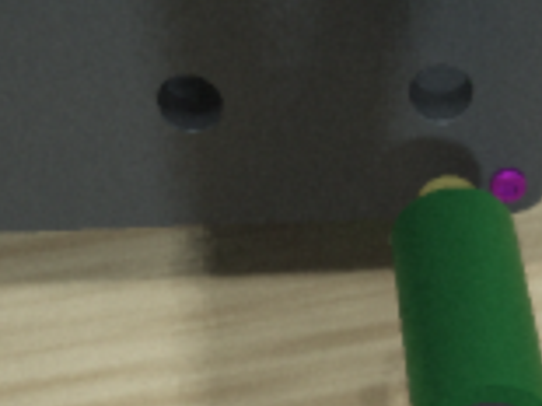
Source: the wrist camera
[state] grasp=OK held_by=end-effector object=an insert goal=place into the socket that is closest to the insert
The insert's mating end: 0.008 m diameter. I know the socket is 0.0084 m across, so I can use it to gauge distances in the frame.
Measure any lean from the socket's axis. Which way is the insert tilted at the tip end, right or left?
Left
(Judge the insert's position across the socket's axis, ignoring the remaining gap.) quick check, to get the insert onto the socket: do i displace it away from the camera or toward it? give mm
toward the camera, 1.8 mm
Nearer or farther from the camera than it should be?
farther
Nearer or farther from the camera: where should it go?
nearer
